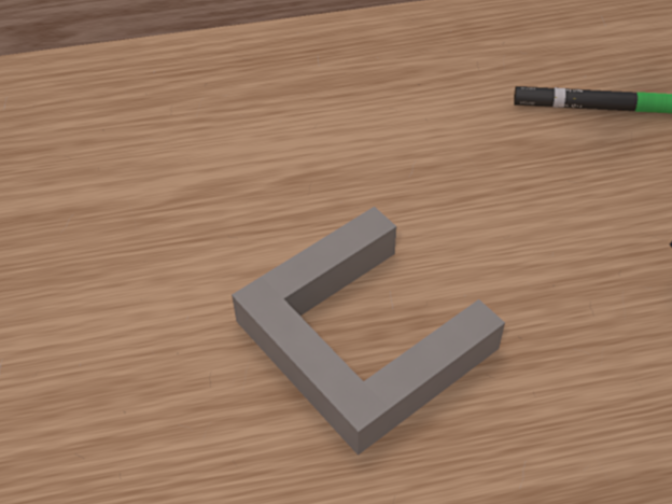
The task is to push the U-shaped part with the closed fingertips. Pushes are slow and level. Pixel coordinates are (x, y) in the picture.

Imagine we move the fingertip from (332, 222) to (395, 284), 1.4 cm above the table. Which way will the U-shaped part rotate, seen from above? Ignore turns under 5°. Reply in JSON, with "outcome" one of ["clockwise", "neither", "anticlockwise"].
{"outcome": "clockwise"}
